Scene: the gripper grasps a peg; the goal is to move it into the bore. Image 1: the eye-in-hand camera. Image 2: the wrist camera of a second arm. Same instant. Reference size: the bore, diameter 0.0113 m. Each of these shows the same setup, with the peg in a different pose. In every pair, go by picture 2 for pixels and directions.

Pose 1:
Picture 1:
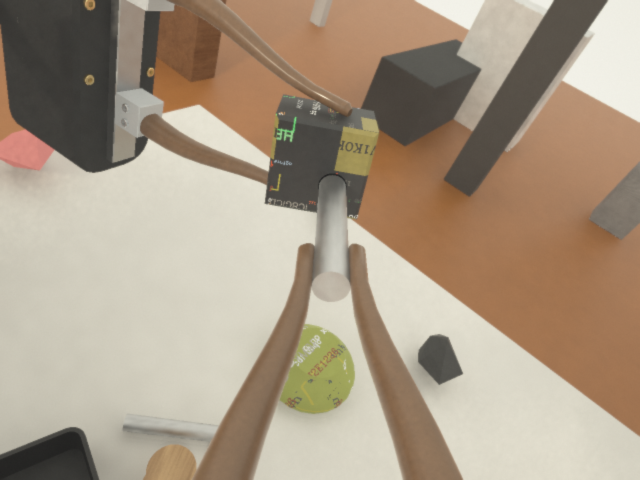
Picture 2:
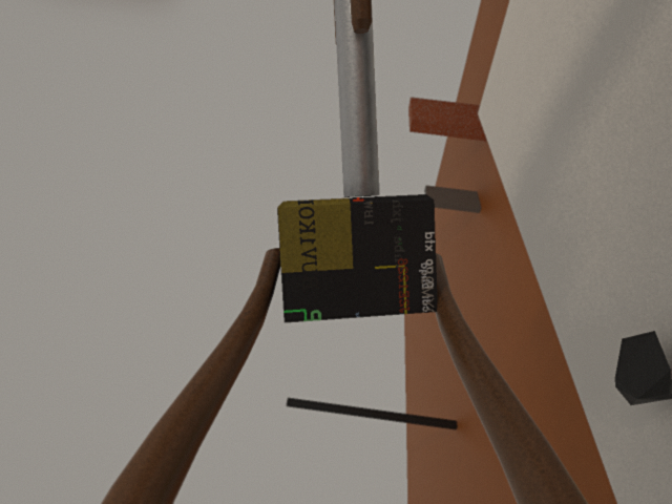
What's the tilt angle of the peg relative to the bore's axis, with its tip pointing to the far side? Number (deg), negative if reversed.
0
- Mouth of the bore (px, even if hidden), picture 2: (361, 199)
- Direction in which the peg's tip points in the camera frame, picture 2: [0.05, 0.99, 0.09]

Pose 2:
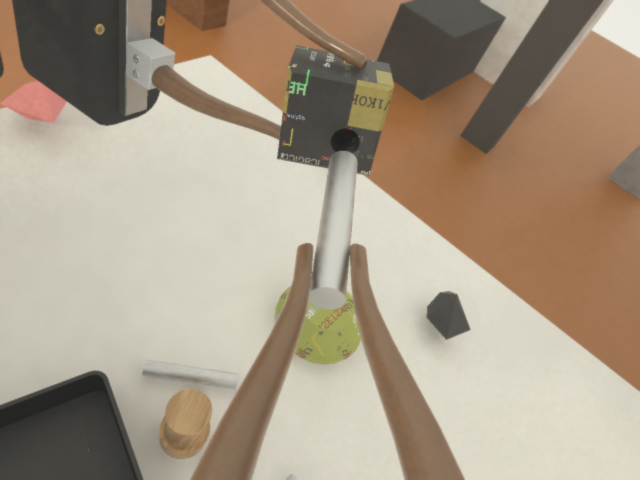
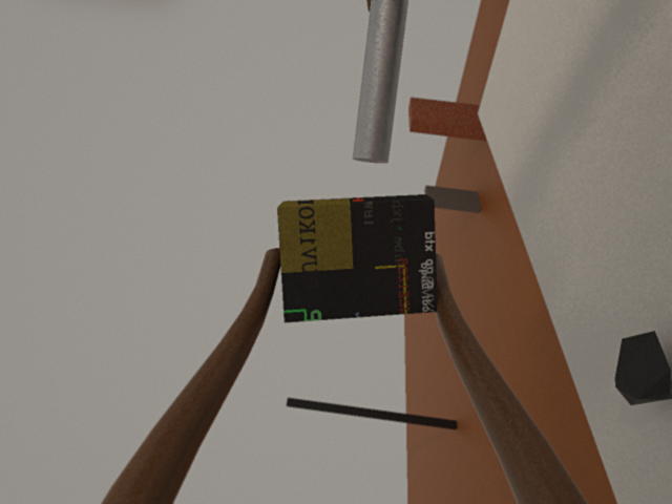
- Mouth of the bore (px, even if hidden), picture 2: (361, 199)
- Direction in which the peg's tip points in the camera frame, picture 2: [-0.12, 0.99, 0.10]

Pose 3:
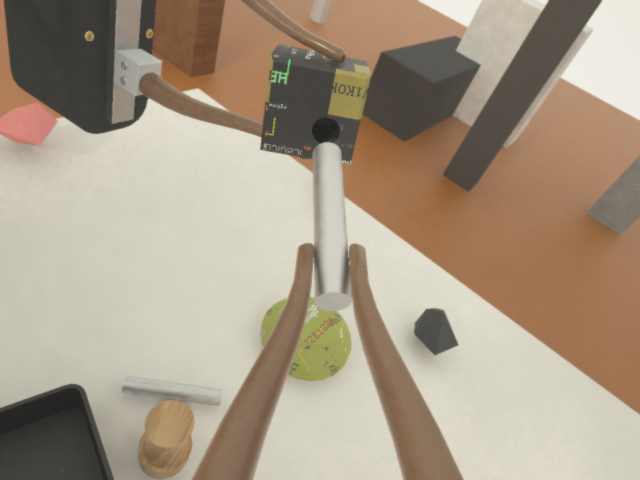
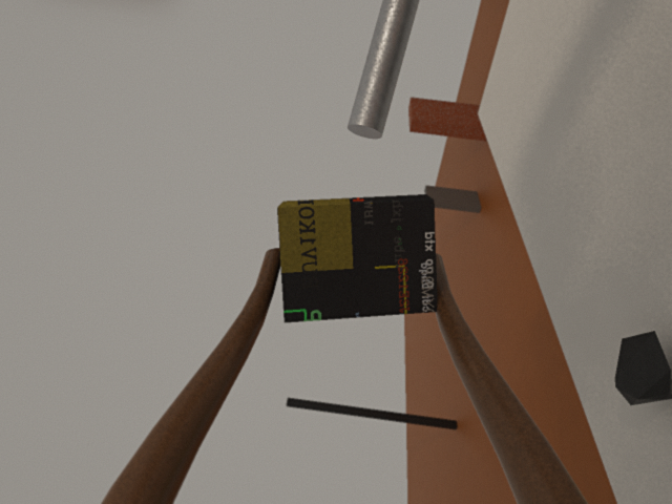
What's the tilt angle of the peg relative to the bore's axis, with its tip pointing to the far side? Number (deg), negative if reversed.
-9
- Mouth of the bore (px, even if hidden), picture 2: (361, 199)
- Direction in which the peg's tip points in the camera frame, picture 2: [-0.27, 0.96, -0.05]

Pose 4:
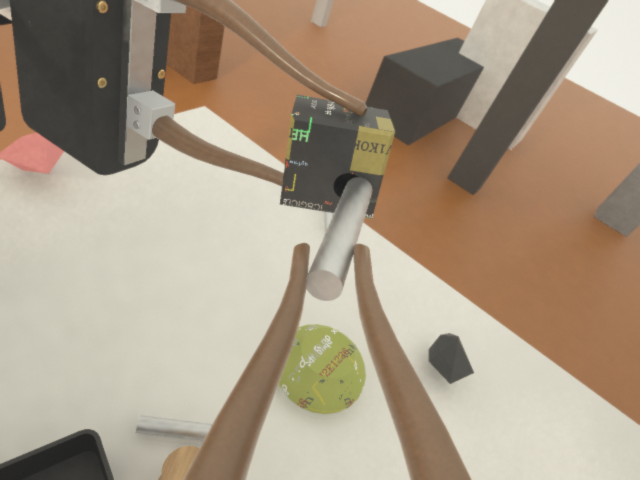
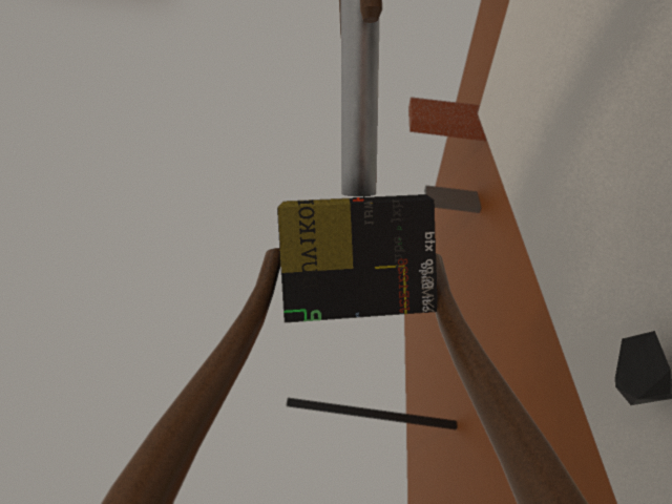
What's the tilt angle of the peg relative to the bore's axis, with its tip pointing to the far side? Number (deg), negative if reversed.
+11
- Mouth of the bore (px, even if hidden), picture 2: (361, 199)
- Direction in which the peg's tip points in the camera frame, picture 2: [0.01, 0.96, 0.28]

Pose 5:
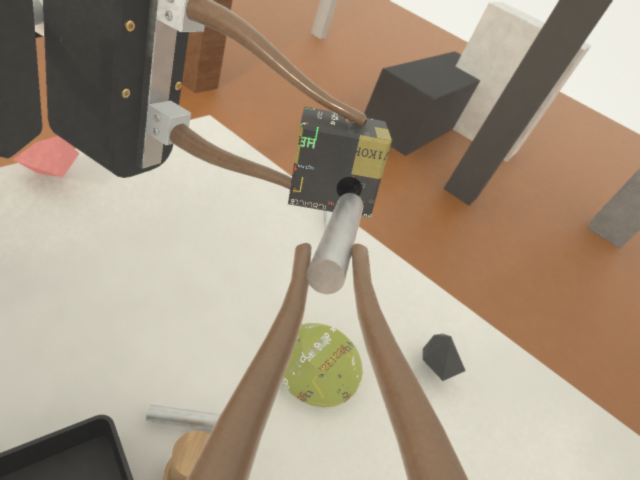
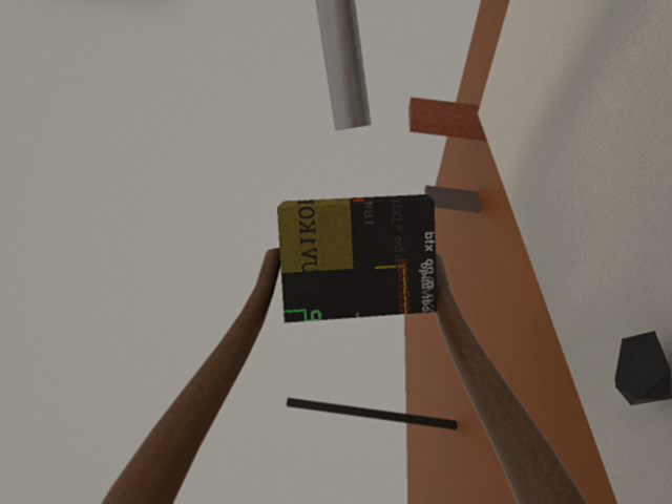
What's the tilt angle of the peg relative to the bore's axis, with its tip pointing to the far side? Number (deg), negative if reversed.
+10
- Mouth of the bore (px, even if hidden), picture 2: (361, 199)
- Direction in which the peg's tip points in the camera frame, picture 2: [0.15, 0.95, 0.26]

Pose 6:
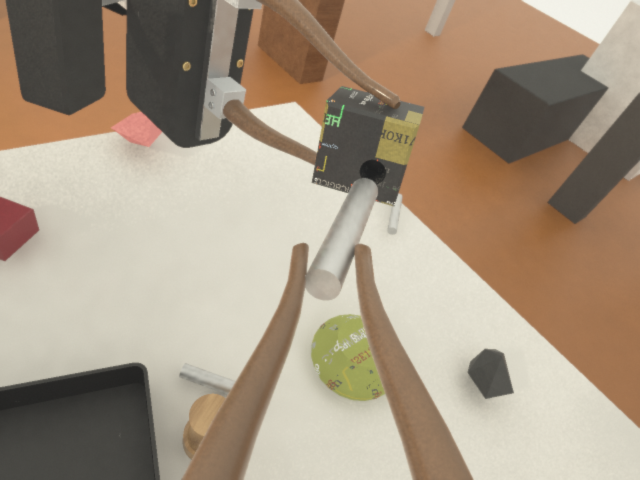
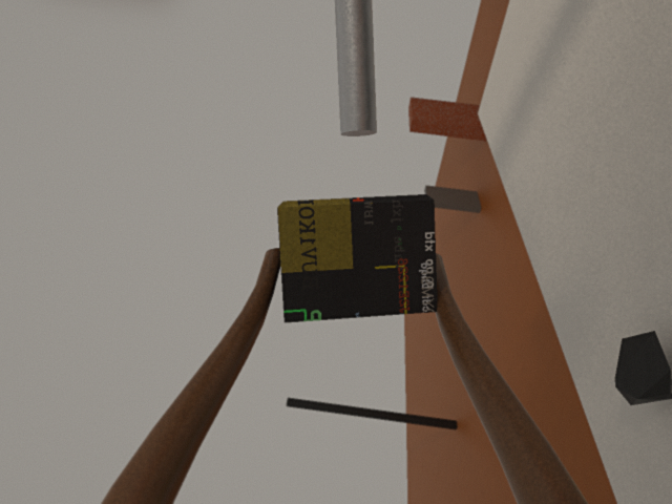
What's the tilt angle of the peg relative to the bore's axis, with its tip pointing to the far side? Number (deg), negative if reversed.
0
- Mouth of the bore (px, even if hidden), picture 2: (361, 199)
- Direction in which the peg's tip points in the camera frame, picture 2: [0.05, 0.99, 0.09]
